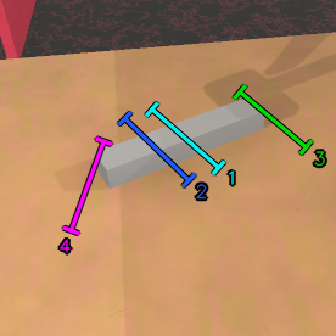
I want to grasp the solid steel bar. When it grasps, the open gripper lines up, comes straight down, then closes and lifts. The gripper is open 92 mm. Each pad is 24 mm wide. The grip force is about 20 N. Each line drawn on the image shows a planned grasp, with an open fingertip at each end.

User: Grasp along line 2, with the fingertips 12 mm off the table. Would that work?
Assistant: Yes.
